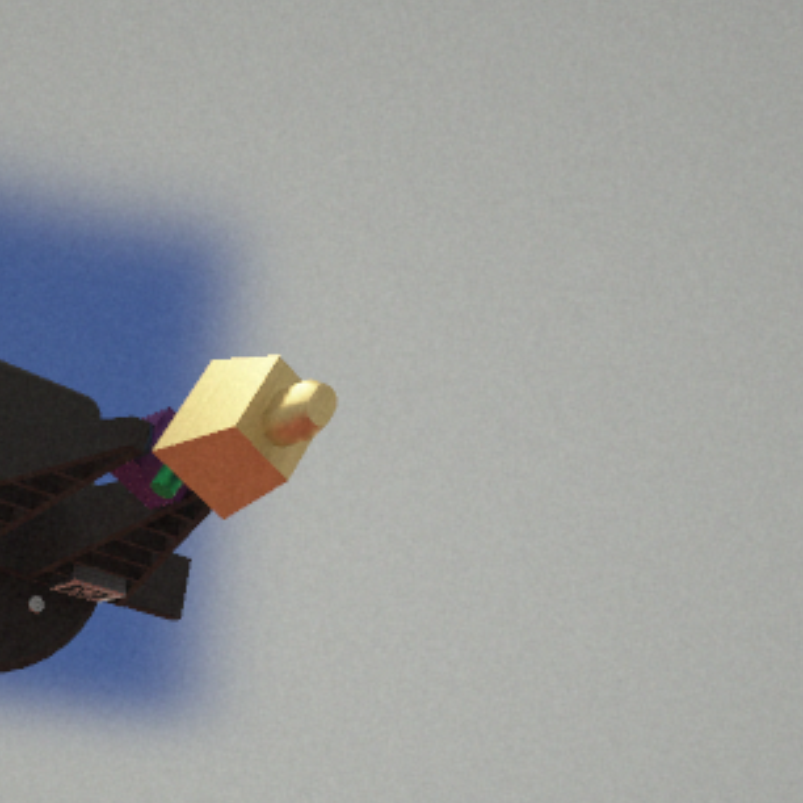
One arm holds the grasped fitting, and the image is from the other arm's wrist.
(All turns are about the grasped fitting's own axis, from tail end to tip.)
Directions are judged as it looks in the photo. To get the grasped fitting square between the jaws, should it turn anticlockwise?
yes
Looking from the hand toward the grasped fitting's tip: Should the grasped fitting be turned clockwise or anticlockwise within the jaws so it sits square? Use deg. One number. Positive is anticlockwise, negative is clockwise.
-22.5
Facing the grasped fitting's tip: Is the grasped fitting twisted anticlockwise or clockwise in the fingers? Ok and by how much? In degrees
22.5° clockwise
